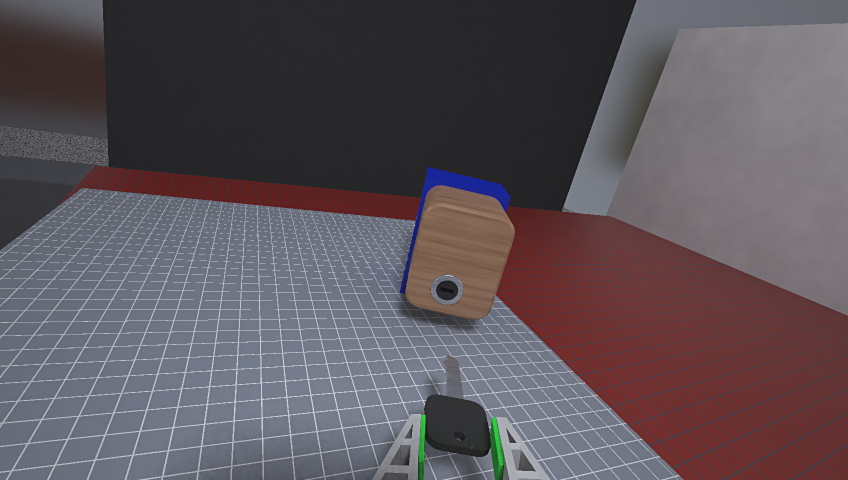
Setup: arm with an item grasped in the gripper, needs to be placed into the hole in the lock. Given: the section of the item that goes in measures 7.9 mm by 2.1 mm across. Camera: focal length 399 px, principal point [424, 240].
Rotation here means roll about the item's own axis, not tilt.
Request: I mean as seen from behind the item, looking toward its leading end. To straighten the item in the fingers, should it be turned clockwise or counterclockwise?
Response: Counterclockwise

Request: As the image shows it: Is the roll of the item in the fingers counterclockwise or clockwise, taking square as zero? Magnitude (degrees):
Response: Clockwise, 13°

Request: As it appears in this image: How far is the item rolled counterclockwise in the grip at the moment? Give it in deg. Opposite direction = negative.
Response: -13
